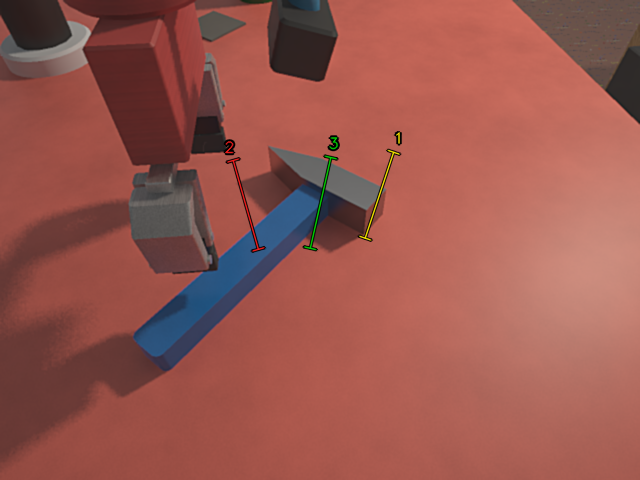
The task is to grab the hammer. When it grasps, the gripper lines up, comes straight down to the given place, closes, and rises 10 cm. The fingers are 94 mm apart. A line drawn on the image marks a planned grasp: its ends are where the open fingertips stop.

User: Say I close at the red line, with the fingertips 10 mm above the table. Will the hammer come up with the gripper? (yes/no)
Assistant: no
